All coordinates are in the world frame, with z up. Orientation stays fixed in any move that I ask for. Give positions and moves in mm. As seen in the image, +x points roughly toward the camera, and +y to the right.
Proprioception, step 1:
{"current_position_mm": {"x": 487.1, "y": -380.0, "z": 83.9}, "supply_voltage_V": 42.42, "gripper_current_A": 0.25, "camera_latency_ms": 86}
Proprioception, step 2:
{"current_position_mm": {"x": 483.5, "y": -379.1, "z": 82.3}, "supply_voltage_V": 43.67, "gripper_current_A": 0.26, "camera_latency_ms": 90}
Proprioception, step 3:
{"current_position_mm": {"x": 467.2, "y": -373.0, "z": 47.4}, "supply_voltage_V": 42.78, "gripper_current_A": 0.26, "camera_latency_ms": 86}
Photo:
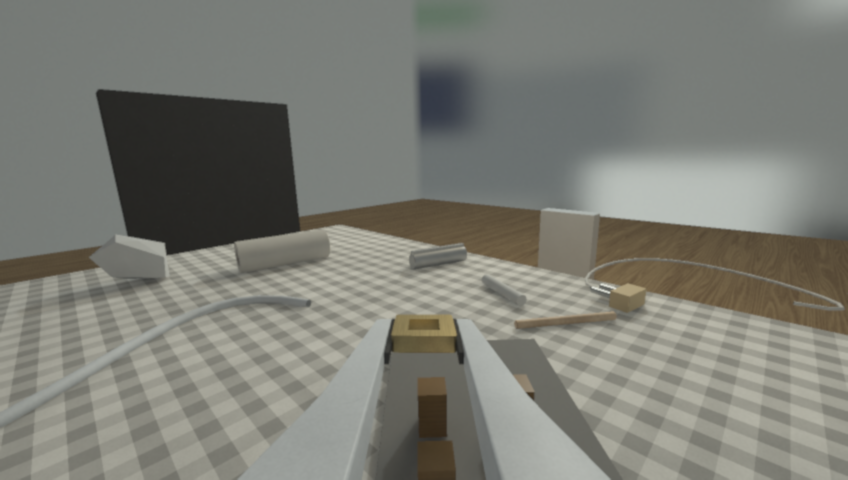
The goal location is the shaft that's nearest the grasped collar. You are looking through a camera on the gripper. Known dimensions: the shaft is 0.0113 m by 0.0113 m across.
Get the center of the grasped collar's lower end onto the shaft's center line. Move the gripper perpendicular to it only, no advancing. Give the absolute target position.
{"x": 468.2, "y": -370.4, "z": 47.4}
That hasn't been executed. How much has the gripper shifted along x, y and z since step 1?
{"x": -19.9, "y": 7.0, "z": -36.5}
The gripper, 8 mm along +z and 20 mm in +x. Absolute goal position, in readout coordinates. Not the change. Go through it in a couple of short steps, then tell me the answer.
Now at {"x": 467.2, "y": -373.0, "z": 47.4}
Move by {"x": 20.0, "y": 0.0, "z": 8.0}
x: 467.2 + 20.0 = 487.2
y: -373.0 + 0.0 = -373.0
z: 47.4 + 8.0 = 55.4
Answer: {"x": 487.2, "y": -373.0, "z": 55.4}
